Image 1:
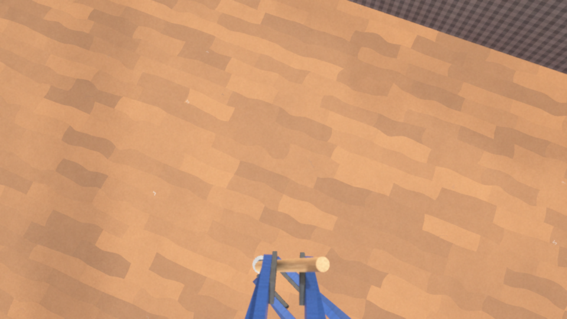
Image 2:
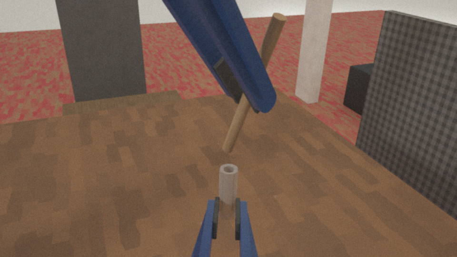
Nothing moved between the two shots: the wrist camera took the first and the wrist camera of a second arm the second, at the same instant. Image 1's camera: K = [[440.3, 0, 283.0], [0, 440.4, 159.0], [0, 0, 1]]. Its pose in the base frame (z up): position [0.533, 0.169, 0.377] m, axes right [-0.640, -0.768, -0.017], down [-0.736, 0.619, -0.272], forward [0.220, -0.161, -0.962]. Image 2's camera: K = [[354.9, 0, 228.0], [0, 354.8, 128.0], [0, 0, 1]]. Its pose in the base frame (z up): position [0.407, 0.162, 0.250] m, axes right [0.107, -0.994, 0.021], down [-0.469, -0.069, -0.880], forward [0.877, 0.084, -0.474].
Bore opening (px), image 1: [261, 264]
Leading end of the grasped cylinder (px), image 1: [259, 266]
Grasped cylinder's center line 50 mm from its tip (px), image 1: [300, 265]
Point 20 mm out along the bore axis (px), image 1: [259, 262]
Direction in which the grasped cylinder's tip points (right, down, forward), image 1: [-0.35, 0.23, 0.91]
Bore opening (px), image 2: [228, 168]
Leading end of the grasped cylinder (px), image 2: [227, 148]
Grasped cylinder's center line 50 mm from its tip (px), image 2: [261, 62]
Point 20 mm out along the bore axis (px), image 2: [230, 133]
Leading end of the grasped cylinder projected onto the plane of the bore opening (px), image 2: [226, 170]
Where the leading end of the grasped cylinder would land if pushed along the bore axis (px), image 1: [261, 267]
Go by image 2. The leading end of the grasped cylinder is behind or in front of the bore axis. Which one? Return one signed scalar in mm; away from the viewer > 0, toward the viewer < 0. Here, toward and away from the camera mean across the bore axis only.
-1.0
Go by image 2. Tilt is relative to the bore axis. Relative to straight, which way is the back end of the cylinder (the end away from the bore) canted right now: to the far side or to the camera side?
Camera side
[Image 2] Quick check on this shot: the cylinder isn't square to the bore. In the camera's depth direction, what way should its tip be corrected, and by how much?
Toward the camera, 16°
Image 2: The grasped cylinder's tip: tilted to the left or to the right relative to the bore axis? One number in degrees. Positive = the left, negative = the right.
13
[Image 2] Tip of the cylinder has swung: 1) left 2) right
1
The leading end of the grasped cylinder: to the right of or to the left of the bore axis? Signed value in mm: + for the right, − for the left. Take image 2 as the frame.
-1.1
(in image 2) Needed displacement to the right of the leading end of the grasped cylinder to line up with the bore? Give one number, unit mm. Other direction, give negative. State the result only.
1.1
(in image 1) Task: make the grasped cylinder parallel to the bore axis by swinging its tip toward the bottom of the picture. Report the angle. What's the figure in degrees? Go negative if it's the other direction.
2
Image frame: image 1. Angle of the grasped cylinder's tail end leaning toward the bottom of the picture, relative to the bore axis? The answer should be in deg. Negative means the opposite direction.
2
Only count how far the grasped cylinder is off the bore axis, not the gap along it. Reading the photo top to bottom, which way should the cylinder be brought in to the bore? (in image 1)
Toward the top
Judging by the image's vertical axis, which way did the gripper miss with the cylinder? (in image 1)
Down
